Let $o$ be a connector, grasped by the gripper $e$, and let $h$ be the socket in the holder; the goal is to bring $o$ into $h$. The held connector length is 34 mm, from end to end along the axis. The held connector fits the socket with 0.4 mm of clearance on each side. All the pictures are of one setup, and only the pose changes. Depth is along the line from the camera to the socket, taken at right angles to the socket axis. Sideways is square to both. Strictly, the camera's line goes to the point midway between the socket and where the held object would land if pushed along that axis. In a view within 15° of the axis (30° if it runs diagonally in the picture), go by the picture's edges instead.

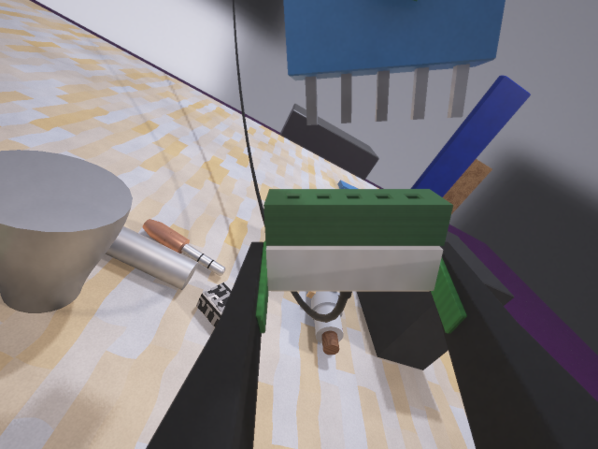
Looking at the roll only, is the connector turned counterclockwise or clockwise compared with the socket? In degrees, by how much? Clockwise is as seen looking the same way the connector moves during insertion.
Clockwise, 8 deg
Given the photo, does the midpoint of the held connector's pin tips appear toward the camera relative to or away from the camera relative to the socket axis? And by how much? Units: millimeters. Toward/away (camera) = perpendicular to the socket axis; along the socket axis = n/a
Toward, 1.0 mm
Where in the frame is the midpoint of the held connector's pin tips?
x=381, y=121
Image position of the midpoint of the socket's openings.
x=353, y=196

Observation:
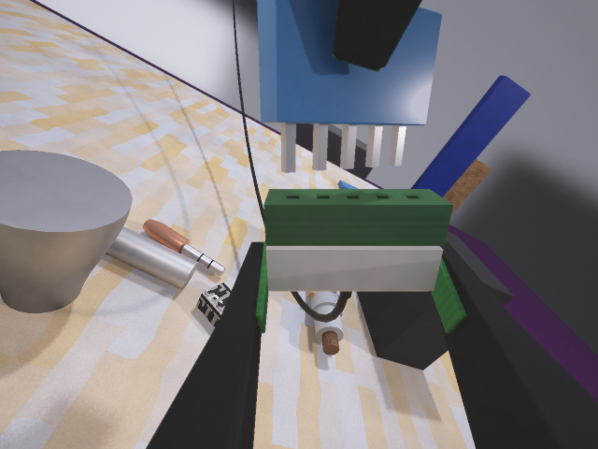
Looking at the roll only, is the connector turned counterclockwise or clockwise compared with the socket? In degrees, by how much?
Counterclockwise, 28 deg
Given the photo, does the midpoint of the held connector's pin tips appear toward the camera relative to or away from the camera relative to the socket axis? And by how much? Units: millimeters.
Toward, 2.8 mm
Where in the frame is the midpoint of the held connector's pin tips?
x=346, y=168
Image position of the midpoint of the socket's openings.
x=353, y=196

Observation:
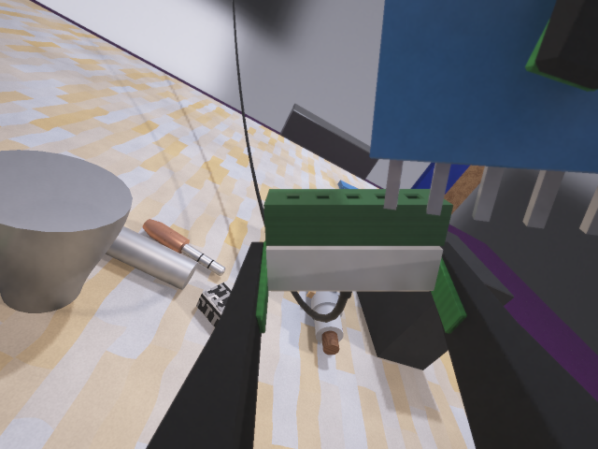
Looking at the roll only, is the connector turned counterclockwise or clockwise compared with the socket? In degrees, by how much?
Clockwise, 22 deg
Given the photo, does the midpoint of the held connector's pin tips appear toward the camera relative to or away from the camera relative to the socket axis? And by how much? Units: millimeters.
Toward, 14.9 mm
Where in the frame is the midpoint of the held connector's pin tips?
x=480, y=218
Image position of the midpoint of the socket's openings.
x=353, y=196

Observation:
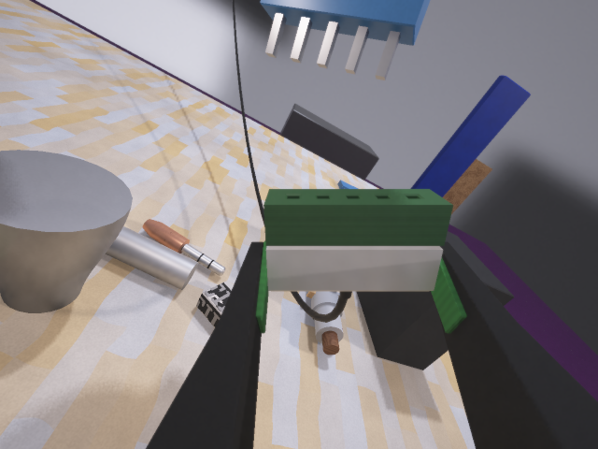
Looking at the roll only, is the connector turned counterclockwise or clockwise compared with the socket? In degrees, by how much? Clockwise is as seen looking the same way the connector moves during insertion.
Clockwise, 23 deg
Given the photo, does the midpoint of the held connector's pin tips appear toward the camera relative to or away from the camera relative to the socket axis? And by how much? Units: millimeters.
Away, 13.0 mm
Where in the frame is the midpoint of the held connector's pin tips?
x=322, y=65
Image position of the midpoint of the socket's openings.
x=353, y=196

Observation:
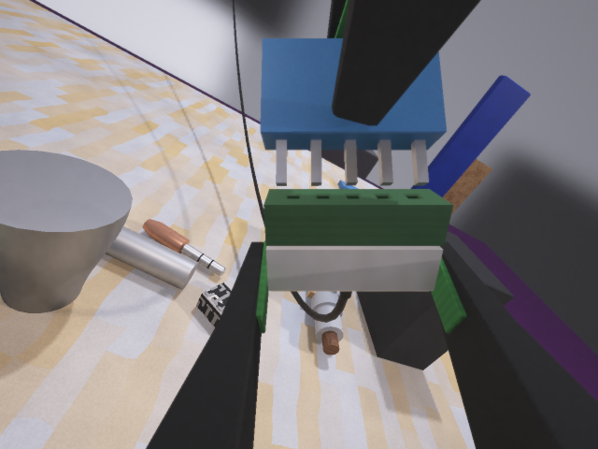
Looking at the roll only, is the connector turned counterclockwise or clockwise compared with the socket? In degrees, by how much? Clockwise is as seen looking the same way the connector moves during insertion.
0 deg
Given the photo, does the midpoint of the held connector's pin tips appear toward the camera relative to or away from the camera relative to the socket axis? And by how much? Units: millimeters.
Toward, 9.3 mm
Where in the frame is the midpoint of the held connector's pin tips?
x=351, y=184
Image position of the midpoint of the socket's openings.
x=353, y=196

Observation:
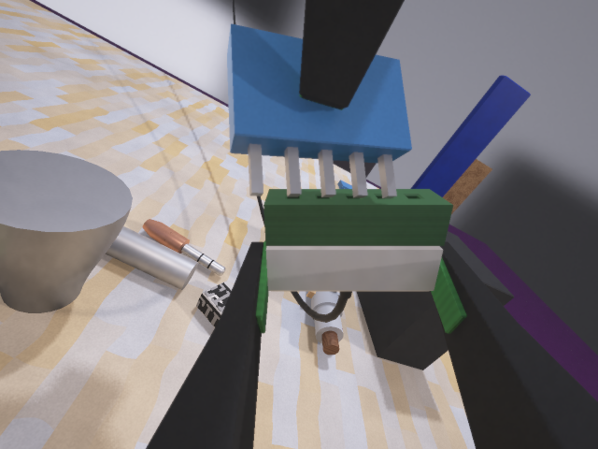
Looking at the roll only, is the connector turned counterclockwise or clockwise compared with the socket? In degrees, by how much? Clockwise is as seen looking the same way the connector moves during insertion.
Counterclockwise, 20 deg
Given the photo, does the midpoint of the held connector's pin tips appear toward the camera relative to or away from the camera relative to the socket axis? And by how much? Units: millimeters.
Toward, 13.4 mm
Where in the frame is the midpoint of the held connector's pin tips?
x=328, y=196
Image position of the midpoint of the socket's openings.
x=353, y=196

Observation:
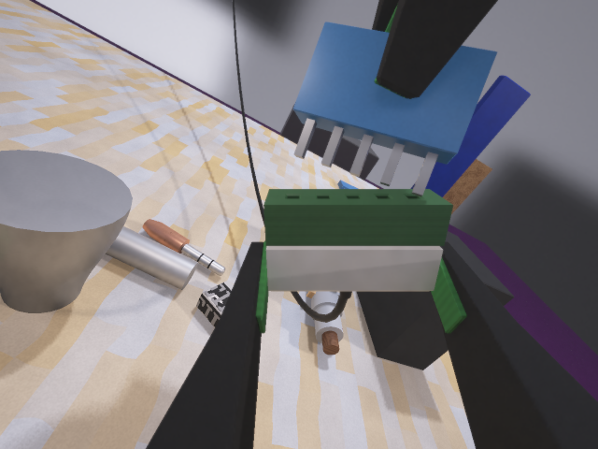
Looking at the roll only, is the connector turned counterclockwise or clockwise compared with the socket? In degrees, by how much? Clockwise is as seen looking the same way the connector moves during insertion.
Clockwise, 20 deg
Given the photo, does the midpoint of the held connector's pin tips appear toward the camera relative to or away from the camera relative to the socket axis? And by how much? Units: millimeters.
Away, 0.2 mm
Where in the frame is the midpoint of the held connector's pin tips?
x=354, y=174
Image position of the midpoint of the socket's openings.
x=353, y=196

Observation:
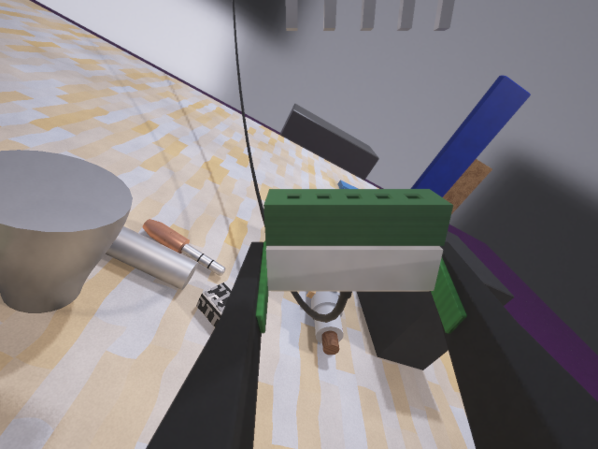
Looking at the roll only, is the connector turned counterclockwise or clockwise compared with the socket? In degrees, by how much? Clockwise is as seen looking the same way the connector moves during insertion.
0 deg
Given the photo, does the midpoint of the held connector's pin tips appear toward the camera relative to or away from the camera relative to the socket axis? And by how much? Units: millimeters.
0.0 mm
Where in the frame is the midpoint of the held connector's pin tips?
x=366, y=29
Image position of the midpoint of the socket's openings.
x=353, y=196
